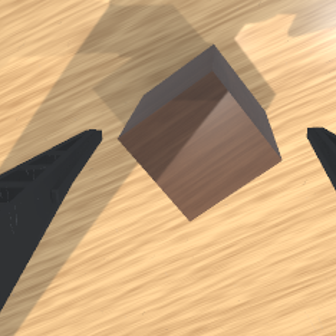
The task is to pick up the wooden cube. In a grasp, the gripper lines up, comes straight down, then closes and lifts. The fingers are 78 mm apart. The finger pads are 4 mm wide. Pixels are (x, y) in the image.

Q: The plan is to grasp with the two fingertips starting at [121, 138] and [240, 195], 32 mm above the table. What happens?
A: It slips out as the fingers close.
